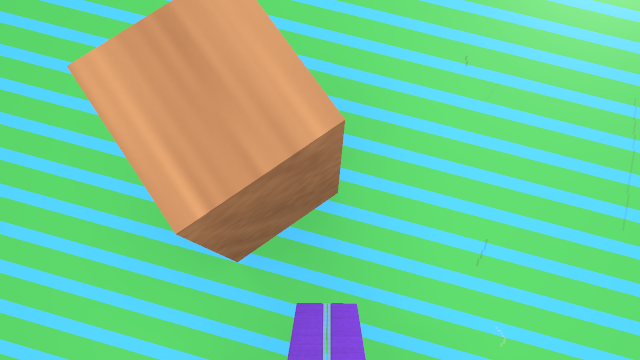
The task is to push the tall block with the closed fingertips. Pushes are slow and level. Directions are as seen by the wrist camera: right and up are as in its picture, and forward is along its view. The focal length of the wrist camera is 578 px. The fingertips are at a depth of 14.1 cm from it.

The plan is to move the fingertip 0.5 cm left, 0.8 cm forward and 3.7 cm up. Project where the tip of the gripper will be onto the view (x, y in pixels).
[308, 169]

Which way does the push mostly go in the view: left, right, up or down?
up

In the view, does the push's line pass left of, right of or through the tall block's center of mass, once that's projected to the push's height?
Right of it

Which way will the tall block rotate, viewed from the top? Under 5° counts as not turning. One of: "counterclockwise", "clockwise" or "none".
counterclockwise
